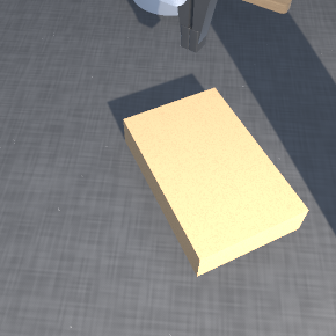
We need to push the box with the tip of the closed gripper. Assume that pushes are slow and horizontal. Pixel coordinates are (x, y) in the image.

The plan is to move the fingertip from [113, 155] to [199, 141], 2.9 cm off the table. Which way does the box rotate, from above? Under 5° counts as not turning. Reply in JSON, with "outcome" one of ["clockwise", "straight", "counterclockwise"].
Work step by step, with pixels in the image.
In the image, it goes mostly right.
The center of mass is at [206, 171]. Projected to the push's height, it's at [207, 164].
The push's line passes above the center of mass.
Pushing right, above the center of mass, turns it clockwise.
Answer: {"outcome": "clockwise"}
